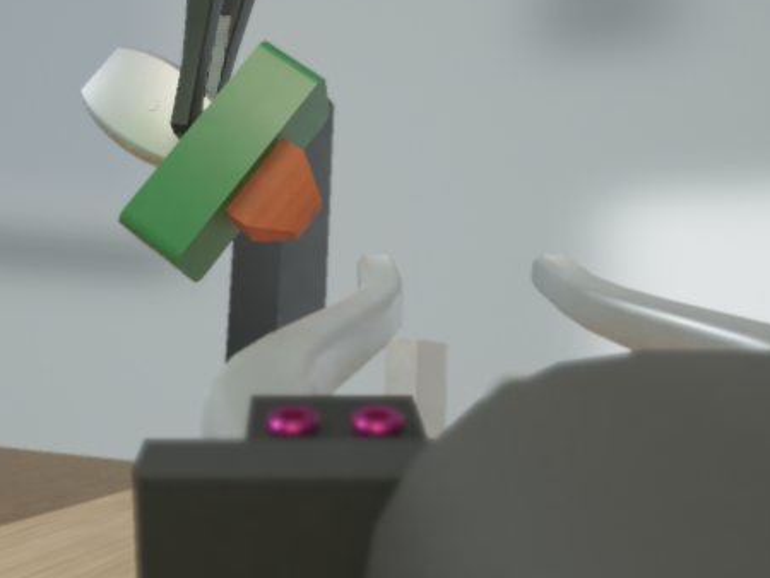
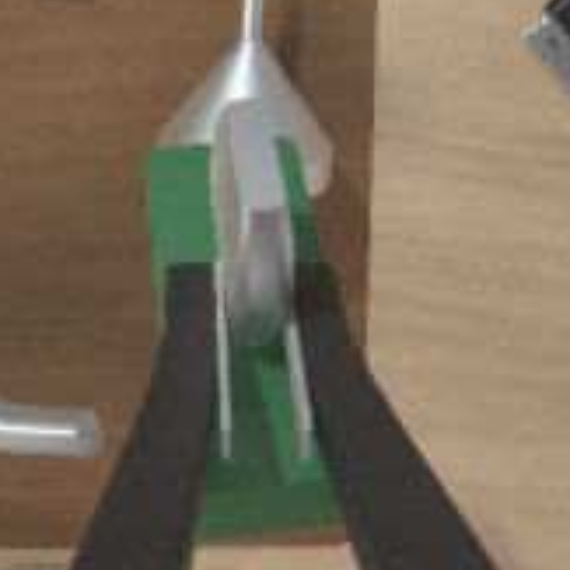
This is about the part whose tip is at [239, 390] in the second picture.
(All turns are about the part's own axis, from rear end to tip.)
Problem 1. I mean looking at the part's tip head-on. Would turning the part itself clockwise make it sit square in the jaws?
no

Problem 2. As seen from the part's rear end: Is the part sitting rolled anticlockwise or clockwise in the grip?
anticlockwise

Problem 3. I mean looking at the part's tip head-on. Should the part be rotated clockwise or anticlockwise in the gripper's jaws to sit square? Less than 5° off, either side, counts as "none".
anticlockwise

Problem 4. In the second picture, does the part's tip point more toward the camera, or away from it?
away

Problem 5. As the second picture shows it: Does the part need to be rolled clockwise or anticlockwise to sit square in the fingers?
clockwise
